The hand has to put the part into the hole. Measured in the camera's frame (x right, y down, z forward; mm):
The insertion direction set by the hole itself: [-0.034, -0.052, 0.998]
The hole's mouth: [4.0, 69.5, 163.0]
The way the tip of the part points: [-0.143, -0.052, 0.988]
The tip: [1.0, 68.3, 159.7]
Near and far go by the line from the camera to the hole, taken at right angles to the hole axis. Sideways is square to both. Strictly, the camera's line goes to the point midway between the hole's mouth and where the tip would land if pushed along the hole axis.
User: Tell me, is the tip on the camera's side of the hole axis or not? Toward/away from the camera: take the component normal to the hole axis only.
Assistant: Yes

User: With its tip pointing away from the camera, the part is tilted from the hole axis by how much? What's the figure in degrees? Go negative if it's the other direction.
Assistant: -1

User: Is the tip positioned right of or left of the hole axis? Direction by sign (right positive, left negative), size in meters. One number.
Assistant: -0.003

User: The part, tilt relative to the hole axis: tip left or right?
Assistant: Left
